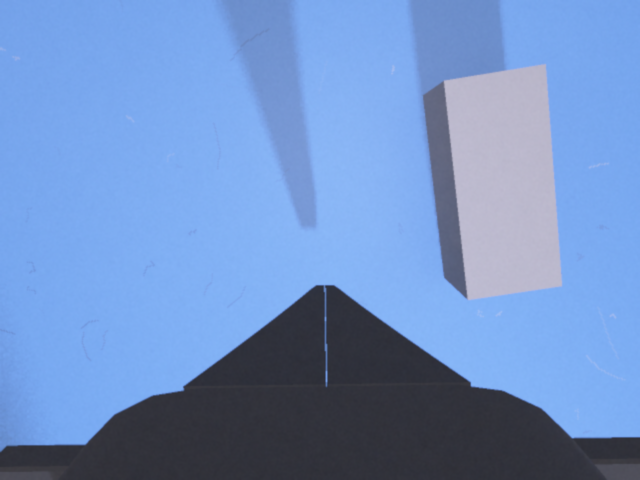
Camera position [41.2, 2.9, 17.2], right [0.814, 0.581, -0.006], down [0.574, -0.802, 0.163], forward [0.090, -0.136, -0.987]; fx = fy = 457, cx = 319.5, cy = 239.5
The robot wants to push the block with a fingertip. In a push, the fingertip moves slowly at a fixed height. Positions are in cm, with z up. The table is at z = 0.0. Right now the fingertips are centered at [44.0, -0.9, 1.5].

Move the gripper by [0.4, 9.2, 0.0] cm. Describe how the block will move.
It slides, and turns clockwise by about 35° (seen from above).
